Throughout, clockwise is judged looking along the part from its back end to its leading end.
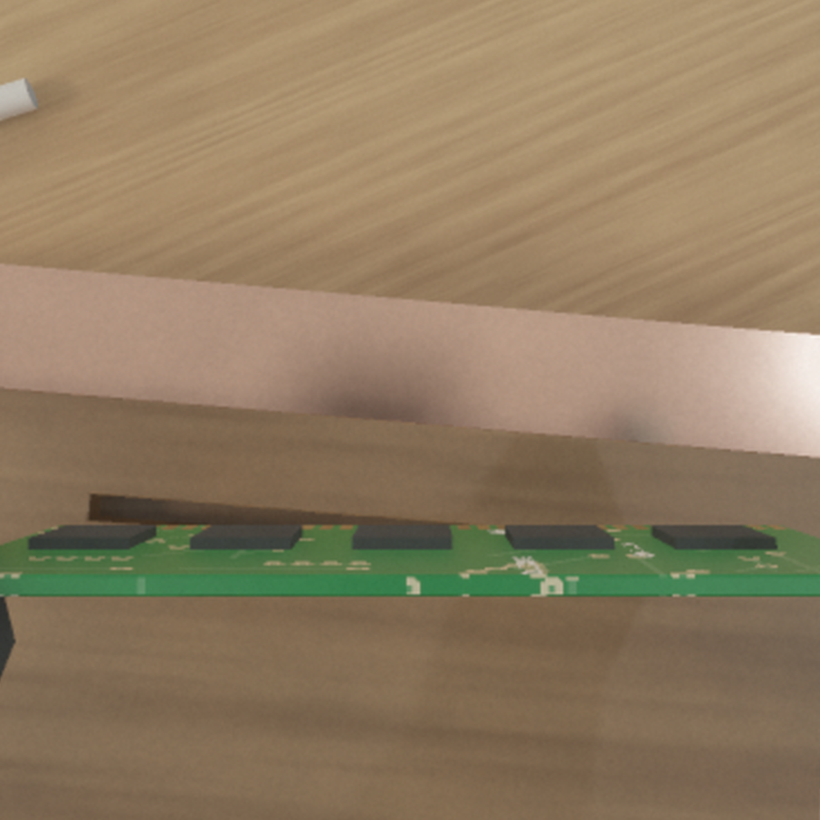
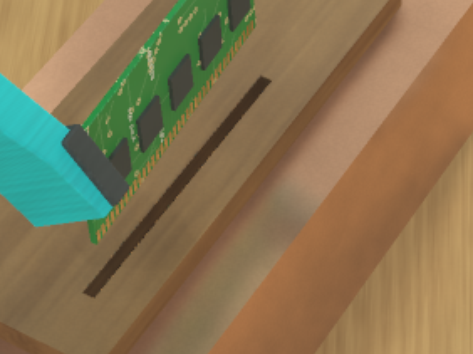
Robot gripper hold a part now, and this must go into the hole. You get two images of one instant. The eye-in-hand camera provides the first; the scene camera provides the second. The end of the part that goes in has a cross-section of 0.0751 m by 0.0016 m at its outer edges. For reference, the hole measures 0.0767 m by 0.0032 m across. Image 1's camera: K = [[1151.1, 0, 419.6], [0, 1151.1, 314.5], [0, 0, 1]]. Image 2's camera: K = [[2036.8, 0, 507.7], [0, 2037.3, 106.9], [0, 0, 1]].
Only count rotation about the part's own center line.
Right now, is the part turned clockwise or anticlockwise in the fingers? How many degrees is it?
0°
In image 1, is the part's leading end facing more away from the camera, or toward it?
away
